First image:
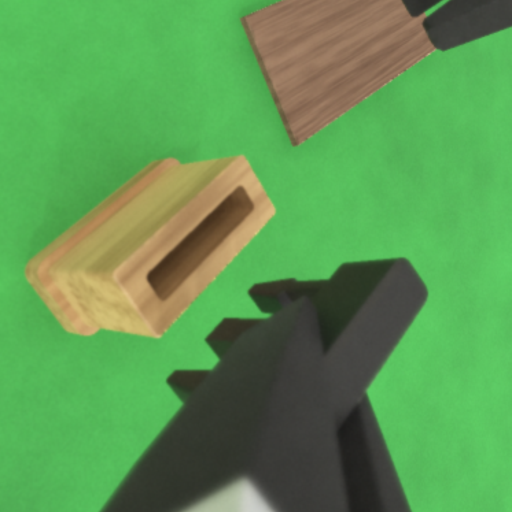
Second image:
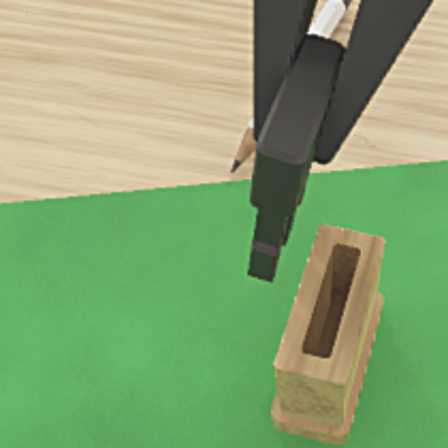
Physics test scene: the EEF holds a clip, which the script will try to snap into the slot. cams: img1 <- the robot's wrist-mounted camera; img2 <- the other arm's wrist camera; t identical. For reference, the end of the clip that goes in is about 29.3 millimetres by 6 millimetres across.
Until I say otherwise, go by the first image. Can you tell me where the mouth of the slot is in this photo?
[204, 239]
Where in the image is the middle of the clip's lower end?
[221, 339]
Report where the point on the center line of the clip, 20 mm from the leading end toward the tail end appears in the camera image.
[279, 343]
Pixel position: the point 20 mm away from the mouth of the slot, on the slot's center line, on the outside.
[270, 238]
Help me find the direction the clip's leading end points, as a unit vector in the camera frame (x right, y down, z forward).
[-0.60, 0.22, 0.77]
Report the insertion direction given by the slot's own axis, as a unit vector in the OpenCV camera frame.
[-0.71, 0.13, 0.69]
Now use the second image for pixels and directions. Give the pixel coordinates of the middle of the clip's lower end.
[276, 234]
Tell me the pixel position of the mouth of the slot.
[332, 298]
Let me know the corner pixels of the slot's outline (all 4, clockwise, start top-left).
[334, 242], [362, 248], [330, 360], [299, 352]
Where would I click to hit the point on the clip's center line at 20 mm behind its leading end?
[288, 176]
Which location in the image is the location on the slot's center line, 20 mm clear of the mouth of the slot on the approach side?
[334, 247]
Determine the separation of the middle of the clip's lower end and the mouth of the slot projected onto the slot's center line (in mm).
3.9
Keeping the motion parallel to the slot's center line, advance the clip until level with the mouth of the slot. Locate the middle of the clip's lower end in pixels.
[277, 244]
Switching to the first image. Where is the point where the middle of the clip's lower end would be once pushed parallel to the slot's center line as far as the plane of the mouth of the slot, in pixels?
[209, 337]
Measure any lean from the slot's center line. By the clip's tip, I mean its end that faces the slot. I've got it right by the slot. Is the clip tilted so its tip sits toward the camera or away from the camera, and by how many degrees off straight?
Tip away from the camera, 9°
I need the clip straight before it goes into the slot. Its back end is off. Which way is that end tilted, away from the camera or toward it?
Toward the camera.
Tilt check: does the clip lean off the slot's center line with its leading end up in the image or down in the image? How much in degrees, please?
3 deg down
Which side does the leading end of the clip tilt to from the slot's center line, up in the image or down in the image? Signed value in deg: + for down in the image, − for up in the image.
3
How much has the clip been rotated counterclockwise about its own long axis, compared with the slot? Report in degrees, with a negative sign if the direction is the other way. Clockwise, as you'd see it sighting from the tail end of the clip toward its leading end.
0
